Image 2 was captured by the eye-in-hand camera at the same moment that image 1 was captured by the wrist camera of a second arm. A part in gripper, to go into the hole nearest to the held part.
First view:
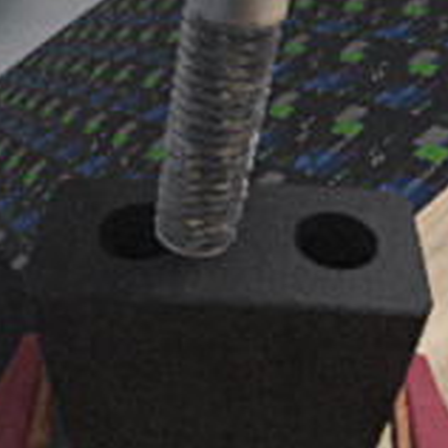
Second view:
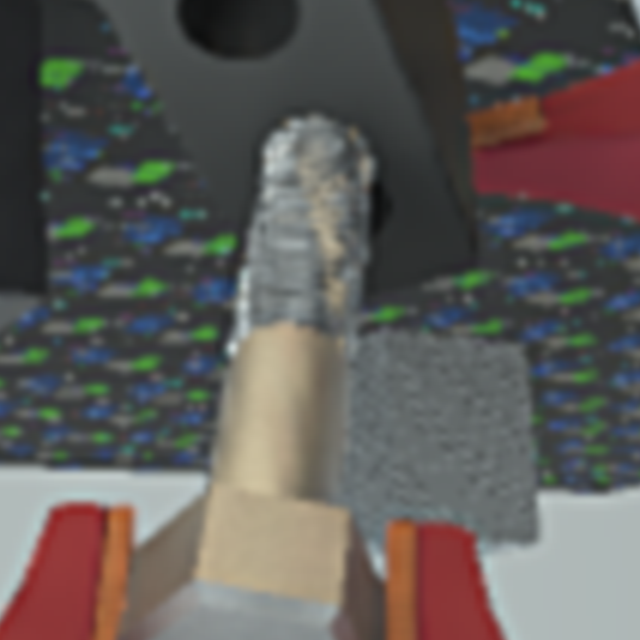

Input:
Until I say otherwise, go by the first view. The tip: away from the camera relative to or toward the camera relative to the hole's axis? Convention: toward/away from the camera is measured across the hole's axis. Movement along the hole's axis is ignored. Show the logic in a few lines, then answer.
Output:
The first view: tip at (194, 232), hole at (140, 230)
The second view: tip at (318, 159), hole at (335, 206)
Let g be the gap along the axis, d the offset away from the first view's camera, and s the offset to the right in the first view
s ≈ 8.0 mm
In the first view it looks -0.9 mm out along the axis: 0.75 g + 0.66 d - 0.03 s = -0.9
In the second view it looks -1.9 mm across the axis (right is positive): -0.89 d - 0.45 s = -1.9
Solving: g = 0.8 mm, d = -1.9 mm
Answer: toward
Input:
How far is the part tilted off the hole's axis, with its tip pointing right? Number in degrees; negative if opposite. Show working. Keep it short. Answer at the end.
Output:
Tip at (194, 232)
30 mm back along its center line: (226, 51)
If it were straight, that would be at (192, 49)
The difference has a component of 34.2 px right
At about 8.41 px/mm, that's 34.2 / 8.41 = 4.1 mm
Its back end leans asin(4.1 / 30) = 8° that way, so its tip points left
Answer: -8
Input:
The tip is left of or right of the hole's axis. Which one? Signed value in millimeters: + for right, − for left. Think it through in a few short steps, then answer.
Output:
Tip at (194, 232), hole at (140, 230)
Gap along the axis ≈ 0.9 mm
Pushed straight in, it lands at (194, 236)
Its miss has a component of 53.7 px right
Scale that way ≈ 6.75 px/mm
Offset = 53.7 / 6.75 = 8.0 mm
Answer: 8.0
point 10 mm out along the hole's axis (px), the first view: (136, 177)
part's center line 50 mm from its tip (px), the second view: (276, 475)
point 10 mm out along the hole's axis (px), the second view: (334, 266)
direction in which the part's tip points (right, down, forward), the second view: [0.16, -0.77, 0.61]
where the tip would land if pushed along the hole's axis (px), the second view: (318, 154)
